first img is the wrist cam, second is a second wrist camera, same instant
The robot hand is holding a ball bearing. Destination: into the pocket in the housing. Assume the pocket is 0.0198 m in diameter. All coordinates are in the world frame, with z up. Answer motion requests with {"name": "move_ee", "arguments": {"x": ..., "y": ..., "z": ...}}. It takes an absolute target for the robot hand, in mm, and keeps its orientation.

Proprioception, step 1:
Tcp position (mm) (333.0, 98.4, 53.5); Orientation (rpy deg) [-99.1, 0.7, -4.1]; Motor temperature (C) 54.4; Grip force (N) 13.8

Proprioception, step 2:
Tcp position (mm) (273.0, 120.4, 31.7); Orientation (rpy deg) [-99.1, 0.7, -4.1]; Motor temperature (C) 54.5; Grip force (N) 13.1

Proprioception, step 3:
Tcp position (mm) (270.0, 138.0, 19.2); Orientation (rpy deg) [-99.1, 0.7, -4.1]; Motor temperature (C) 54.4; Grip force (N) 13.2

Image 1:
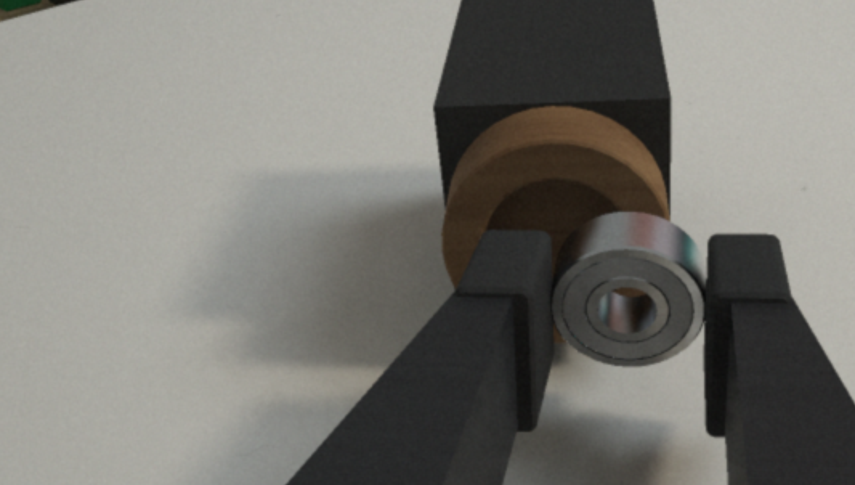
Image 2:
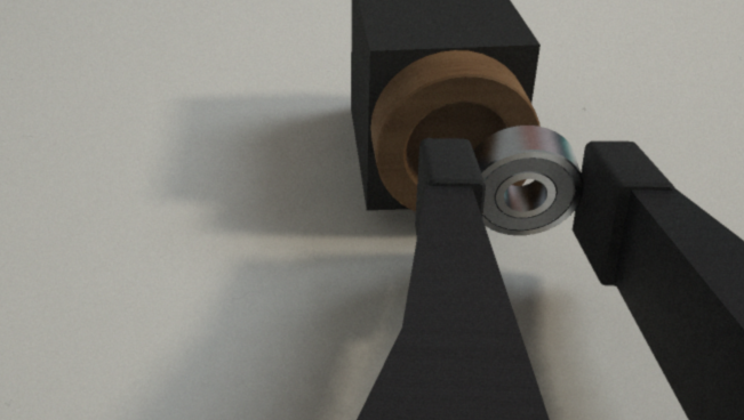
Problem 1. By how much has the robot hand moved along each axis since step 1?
(-63.0, 39.6, -34.3)

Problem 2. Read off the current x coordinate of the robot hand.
270.0 mm

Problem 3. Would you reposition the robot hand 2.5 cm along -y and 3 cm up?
{"name": "move_ee", "arguments": {"x": 270.0, "y": 113.0, "z": 49.2}}
